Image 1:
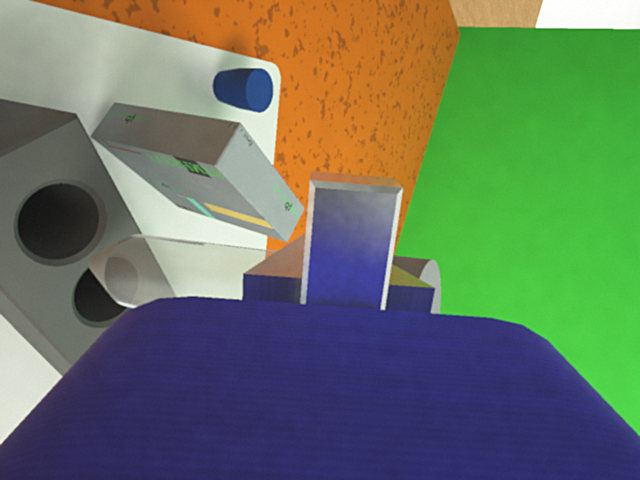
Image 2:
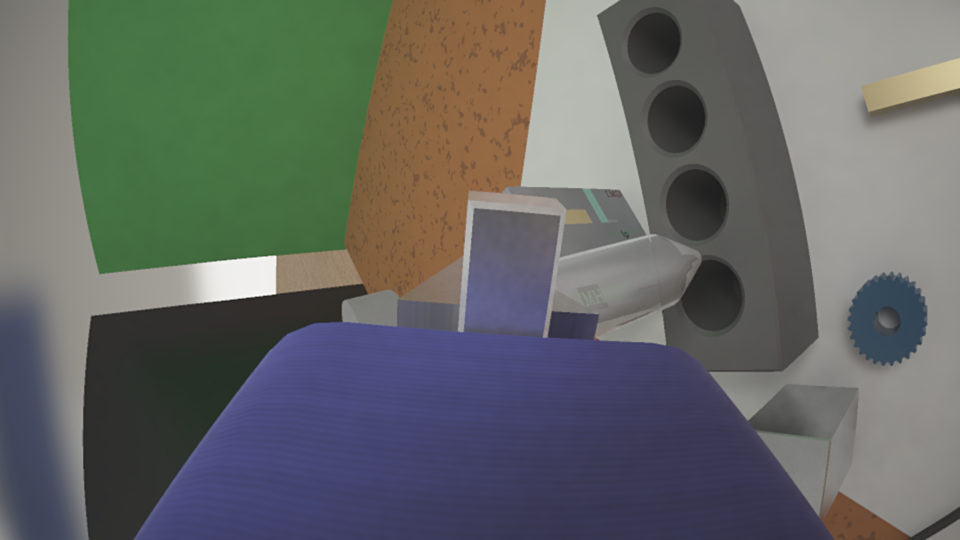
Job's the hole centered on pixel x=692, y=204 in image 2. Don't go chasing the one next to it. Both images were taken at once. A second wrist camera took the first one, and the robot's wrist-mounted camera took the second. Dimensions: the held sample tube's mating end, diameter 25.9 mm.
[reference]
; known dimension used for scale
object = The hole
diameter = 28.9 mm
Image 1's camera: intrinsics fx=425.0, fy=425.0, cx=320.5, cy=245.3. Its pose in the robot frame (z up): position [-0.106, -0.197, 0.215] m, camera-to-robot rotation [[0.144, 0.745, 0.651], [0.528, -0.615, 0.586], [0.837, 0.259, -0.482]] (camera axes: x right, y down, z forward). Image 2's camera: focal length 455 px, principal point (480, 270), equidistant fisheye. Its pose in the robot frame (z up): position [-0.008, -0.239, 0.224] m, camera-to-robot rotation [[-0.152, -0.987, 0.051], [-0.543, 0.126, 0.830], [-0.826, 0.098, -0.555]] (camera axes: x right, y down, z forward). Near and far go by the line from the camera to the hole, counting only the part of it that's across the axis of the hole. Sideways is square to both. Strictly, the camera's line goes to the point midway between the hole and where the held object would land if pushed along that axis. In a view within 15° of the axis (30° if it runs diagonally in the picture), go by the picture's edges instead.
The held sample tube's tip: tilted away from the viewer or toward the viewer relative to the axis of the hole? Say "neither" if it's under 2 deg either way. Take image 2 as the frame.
Toward
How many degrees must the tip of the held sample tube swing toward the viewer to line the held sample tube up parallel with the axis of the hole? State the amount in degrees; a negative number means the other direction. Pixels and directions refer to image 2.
-7
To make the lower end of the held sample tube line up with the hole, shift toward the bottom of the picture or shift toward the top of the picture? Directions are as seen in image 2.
Up
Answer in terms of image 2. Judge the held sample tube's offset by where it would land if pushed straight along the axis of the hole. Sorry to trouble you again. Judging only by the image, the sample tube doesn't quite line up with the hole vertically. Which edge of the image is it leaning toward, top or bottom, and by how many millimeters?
Bottom, 20.6 mm
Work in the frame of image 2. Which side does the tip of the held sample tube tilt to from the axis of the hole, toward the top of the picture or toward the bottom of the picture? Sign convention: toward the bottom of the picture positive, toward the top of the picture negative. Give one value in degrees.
-7
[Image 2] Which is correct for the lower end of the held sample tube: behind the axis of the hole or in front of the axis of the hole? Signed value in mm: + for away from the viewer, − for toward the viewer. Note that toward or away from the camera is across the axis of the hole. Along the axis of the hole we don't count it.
-3.7
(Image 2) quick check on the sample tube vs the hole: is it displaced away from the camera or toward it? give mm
toward the camera, 3.7 mm
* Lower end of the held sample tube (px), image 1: (96, 262)
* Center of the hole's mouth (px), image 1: (111, 291)
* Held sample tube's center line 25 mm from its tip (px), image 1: (141, 271)
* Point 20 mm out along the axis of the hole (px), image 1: (141, 306)
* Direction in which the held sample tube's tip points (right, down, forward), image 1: [-0.88, -0.10, 0.46]
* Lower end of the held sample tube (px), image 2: (694, 258)
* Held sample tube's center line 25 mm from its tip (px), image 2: (653, 272)
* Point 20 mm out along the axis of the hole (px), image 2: (666, 204)
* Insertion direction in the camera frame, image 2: [0.83, -0.10, 0.55]
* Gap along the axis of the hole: 8.4 mm
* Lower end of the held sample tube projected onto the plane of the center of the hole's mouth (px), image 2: (704, 256)
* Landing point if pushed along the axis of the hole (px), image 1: (83, 256)
